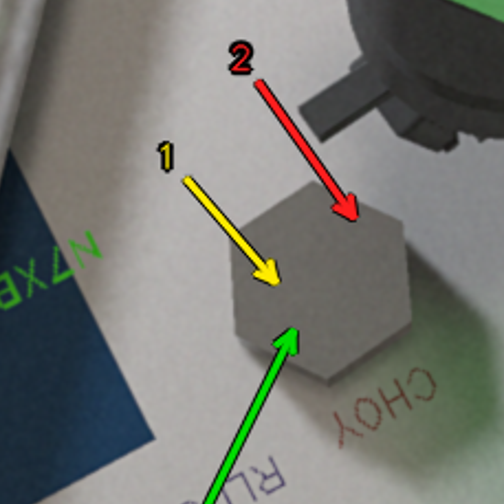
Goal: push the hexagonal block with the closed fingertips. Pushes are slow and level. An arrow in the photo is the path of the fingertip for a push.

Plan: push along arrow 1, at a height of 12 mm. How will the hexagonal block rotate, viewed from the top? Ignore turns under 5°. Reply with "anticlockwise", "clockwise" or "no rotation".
anticlockwise
